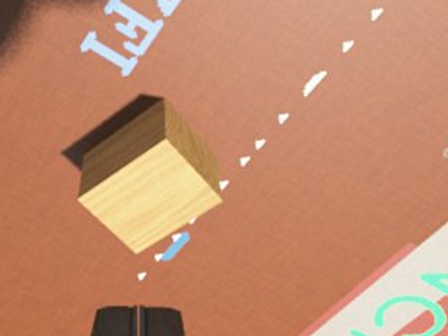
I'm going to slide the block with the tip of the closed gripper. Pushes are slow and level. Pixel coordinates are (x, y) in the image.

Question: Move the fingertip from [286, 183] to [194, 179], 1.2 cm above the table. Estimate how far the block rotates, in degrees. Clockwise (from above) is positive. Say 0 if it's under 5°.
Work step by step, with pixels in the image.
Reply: In the image, it goes mostly left.
The center of mass is at [150, 177].
The push's line passes through the center of mass.
Pushing left, through the center of mass, slides it with almost no turn.
Answer: 0
